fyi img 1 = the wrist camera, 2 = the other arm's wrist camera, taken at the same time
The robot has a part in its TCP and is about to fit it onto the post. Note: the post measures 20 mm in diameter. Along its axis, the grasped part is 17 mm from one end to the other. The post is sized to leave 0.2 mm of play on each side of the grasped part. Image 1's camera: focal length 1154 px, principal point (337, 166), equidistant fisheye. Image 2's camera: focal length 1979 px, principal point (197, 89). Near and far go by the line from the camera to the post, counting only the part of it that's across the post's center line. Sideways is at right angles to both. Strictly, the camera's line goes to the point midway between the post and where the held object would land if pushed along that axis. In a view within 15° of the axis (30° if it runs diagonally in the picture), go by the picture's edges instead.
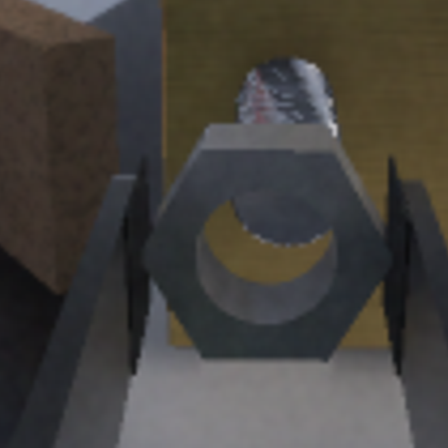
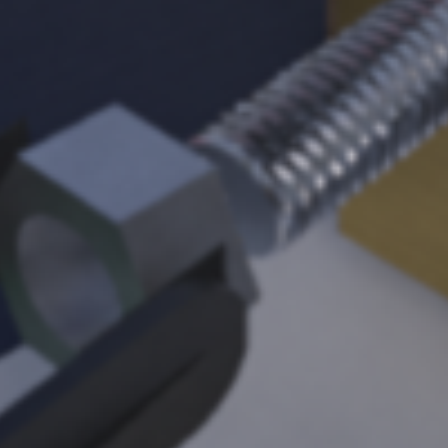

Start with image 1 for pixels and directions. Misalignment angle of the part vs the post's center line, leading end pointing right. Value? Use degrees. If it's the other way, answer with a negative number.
1
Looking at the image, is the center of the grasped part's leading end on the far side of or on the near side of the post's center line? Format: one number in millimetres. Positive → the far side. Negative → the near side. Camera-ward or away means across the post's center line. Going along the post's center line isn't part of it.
1.0
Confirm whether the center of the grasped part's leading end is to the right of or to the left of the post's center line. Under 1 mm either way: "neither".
left
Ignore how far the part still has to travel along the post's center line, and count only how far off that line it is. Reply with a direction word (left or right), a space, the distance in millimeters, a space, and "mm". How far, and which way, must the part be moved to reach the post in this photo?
right 3.3 mm
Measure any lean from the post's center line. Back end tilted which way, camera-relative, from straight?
Toward the camera.
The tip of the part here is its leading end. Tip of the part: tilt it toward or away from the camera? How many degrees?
Toward, 6°
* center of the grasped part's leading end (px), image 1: (268, 223)
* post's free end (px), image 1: (288, 194)
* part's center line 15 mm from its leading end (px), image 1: (266, 254)
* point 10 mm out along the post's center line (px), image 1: (289, 219)
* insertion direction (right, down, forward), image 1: [-0.05, -0.36, 0.93]
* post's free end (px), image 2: (228, 200)
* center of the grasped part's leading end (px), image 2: (163, 230)
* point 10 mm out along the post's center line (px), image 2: (176, 239)
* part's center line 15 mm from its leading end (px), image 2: (80, 280)
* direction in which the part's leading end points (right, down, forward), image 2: [0.71, -0.39, 0.59]
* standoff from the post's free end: 9.2 mm
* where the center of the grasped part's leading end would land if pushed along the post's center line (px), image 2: (211, 195)
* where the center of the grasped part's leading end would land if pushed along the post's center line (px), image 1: (268, 200)
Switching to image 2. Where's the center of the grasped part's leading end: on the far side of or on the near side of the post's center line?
far side
